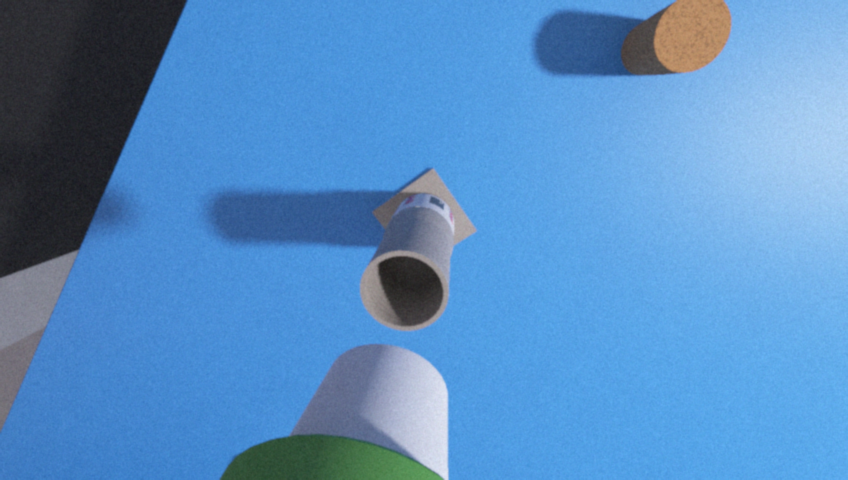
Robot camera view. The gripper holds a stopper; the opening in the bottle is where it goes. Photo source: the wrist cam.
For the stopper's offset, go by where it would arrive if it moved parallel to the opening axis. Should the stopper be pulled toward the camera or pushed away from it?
pushed

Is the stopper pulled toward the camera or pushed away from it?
pulled
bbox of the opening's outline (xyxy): [365, 255, 443, 326]
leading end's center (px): [386, 391]

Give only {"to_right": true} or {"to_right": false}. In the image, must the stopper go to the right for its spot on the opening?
{"to_right": false}

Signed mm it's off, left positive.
-2.7 mm

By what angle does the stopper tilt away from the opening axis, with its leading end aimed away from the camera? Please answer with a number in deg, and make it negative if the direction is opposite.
-7

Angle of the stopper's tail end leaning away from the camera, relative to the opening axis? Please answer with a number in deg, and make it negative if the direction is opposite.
7
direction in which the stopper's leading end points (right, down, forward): [0.13, -0.43, 0.89]
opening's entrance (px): [403, 292]
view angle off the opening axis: 29 degrees
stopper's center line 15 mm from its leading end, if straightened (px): [373, 446]
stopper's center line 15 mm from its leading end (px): [370, 451]
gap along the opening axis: 63.3 mm
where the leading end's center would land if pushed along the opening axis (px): [414, 277]
